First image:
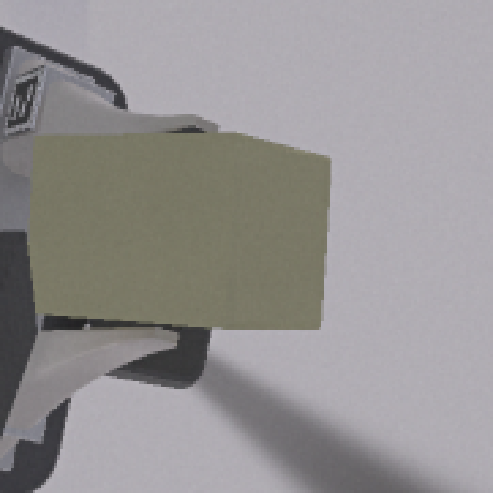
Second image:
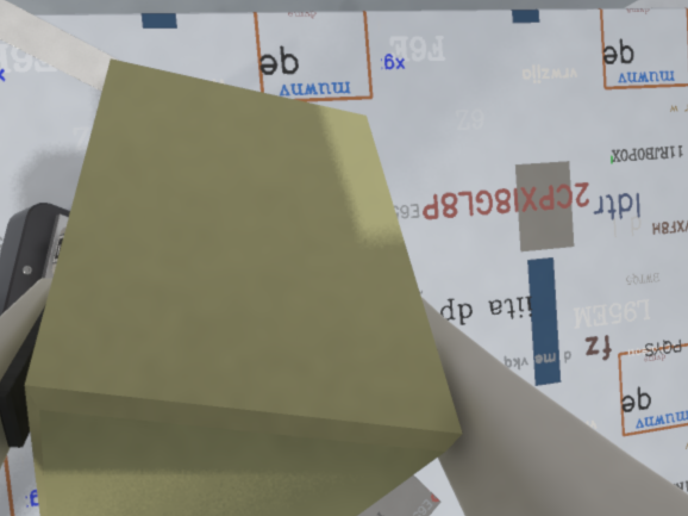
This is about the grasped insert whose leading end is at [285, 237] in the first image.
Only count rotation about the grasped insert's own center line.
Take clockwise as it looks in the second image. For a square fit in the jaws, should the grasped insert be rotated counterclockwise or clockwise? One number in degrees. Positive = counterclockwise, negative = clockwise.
13
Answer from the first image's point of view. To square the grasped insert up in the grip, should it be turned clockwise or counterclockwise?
Clockwise
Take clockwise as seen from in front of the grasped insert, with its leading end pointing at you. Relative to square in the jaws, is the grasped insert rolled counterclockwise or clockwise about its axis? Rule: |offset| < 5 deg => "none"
Counterclockwise
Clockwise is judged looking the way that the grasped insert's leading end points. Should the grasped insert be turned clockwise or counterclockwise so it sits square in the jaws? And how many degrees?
13 deg counterclockwise
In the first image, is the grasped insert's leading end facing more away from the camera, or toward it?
Toward
